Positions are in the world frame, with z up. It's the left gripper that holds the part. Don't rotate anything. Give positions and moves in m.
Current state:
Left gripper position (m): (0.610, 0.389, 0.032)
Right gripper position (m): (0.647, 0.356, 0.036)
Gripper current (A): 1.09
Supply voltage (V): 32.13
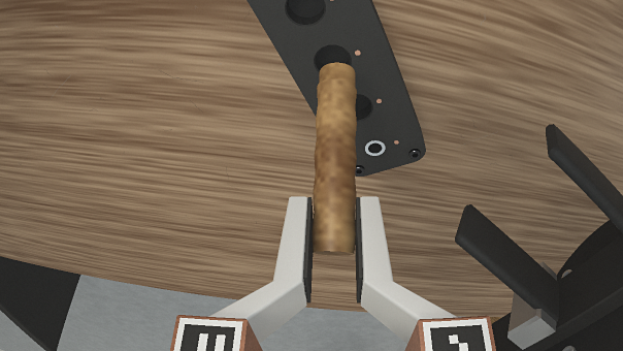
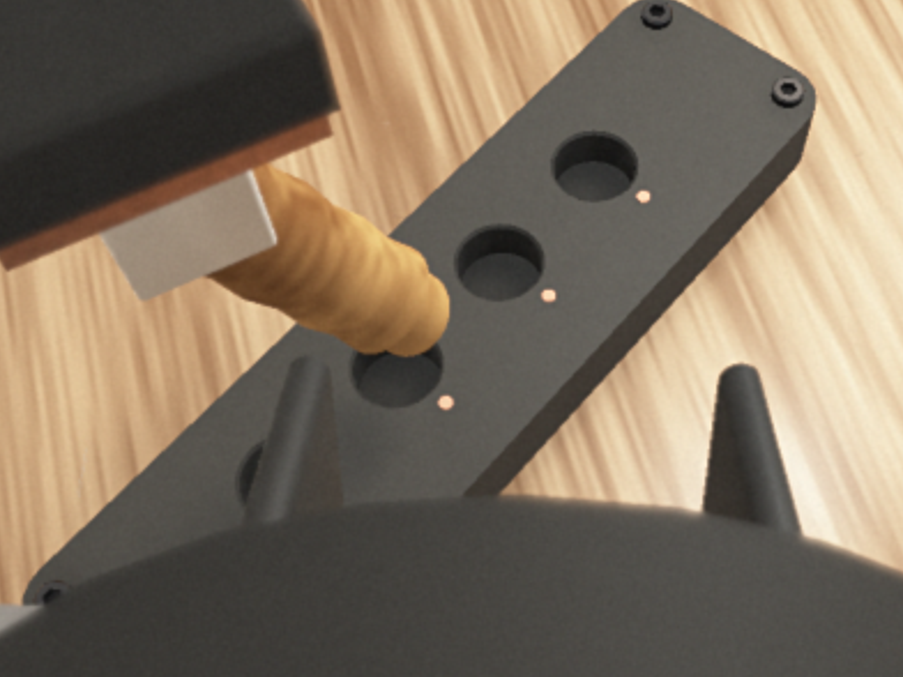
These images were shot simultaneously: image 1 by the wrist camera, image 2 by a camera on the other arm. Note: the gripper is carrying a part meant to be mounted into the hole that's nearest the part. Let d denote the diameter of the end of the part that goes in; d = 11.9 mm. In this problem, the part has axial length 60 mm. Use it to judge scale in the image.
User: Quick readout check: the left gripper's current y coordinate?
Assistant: 0.389

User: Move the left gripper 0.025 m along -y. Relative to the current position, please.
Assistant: (0.000, -0.025, 0.000)
